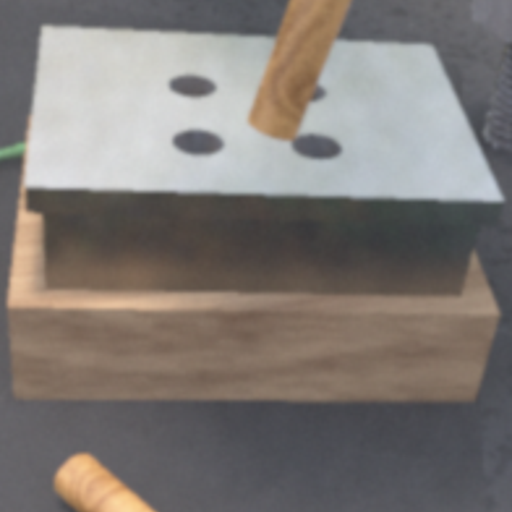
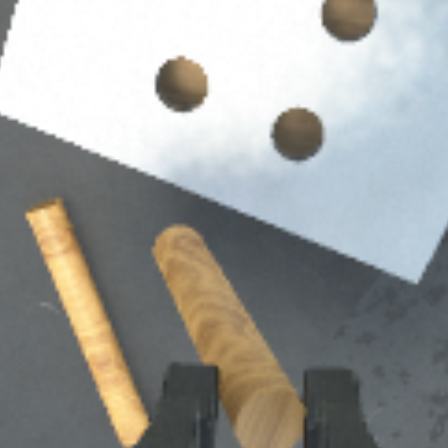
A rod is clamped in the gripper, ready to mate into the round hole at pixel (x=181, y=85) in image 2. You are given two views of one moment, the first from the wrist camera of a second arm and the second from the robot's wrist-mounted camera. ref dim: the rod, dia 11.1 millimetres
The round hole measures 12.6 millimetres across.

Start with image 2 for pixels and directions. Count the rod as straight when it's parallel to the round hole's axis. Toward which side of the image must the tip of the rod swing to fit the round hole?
Right
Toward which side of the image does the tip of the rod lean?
Left
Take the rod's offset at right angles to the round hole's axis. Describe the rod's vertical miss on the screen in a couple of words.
Too far down
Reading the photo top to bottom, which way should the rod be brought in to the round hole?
Toward the top
